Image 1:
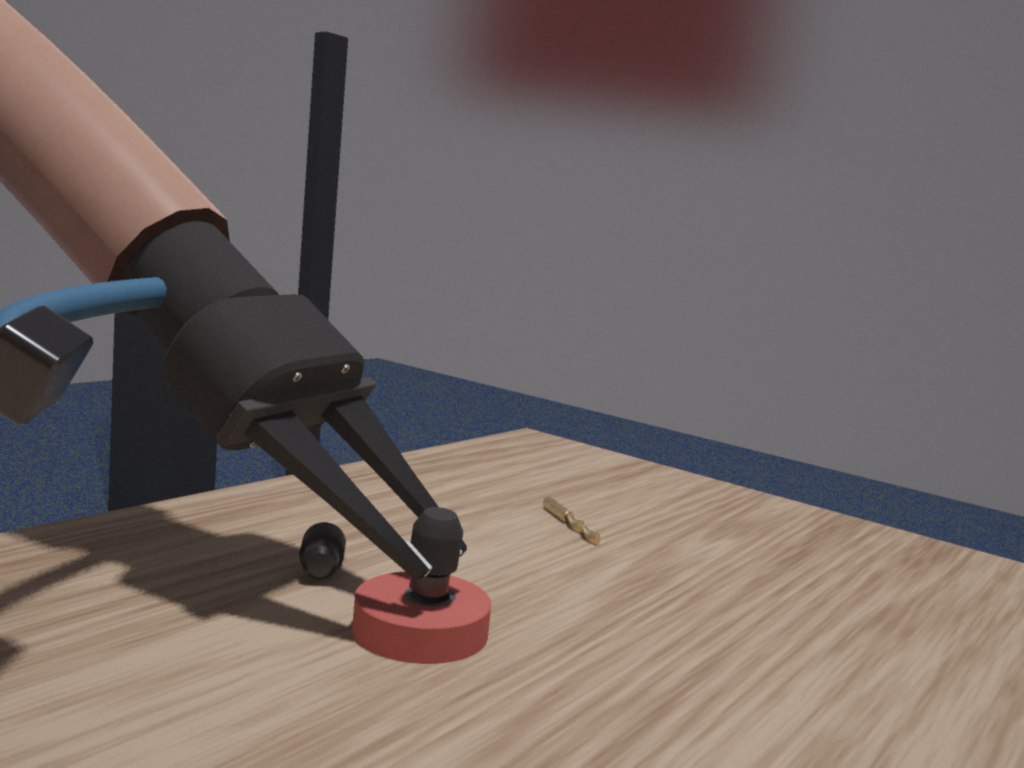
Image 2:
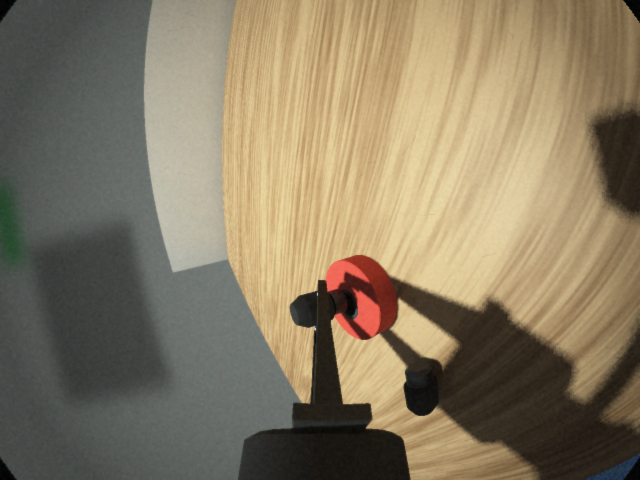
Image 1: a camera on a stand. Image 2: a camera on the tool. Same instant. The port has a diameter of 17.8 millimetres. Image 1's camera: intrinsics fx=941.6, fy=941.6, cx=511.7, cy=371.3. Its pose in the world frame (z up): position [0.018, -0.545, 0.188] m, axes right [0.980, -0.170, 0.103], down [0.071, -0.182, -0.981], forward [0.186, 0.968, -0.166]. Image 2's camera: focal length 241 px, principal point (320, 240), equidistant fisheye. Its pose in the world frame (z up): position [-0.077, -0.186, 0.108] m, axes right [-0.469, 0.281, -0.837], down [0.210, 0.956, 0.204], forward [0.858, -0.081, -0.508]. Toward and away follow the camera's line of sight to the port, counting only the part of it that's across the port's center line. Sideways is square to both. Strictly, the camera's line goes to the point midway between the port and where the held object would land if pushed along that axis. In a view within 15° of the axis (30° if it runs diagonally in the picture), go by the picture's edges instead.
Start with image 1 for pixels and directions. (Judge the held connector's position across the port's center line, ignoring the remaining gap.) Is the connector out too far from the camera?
No
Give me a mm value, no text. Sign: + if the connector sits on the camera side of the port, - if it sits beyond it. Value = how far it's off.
5.2
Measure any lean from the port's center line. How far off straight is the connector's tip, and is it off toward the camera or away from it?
3°, away from the camera
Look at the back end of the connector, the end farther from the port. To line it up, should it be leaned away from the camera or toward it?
Away
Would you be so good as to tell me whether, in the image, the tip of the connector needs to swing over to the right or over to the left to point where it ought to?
It needs to swing 4° over to the right.
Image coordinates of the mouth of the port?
(430, 595)
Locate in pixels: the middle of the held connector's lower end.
(427, 592)
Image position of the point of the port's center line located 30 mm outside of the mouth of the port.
(436, 531)
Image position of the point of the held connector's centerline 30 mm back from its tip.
(438, 529)
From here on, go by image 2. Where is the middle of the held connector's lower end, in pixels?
(343, 299)
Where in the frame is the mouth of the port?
(347, 304)
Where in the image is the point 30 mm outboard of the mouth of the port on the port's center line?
(311, 319)
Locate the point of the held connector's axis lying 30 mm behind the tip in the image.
(304, 311)
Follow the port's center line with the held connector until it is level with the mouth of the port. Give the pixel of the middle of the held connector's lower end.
(347, 297)
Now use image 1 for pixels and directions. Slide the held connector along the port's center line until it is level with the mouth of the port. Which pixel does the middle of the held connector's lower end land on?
(427, 599)
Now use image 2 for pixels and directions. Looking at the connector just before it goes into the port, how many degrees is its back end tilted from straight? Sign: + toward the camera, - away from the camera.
-3°
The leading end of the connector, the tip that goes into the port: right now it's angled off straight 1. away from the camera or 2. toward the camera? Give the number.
2
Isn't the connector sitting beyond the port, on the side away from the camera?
No
